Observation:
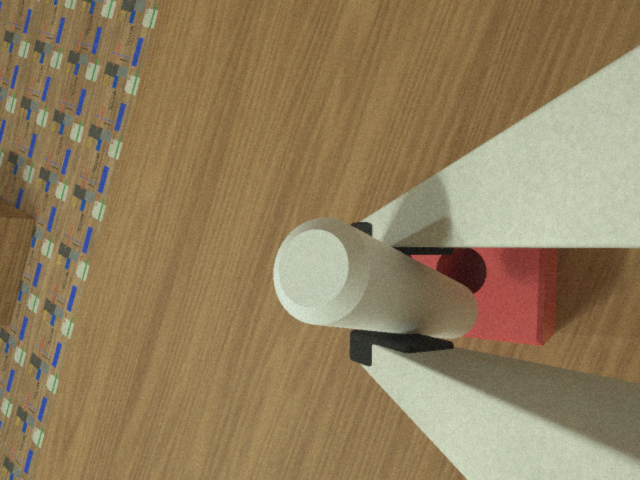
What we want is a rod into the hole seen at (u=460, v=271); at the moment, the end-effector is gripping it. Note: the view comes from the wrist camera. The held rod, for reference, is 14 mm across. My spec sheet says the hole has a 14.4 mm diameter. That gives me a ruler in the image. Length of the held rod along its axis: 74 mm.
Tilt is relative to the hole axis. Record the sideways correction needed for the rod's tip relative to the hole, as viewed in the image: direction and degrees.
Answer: Right, 3°
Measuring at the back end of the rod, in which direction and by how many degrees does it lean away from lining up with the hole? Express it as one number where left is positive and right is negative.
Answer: -3°
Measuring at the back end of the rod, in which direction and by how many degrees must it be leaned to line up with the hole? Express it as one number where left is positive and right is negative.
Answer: +3°
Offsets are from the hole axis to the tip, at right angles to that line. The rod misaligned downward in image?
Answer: Yes
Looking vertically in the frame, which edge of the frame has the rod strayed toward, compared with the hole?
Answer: The bottom edge
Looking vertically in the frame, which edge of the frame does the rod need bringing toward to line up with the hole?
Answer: The top edge
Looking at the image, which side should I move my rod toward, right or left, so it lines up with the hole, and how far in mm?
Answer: Left, 3 mm
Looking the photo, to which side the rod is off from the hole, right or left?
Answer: Right
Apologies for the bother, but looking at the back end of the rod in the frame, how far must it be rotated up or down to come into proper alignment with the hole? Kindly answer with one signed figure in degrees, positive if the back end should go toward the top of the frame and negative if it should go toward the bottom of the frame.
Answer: -9°
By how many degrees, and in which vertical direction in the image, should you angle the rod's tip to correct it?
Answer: 9° up
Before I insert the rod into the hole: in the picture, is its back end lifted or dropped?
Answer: Lifted
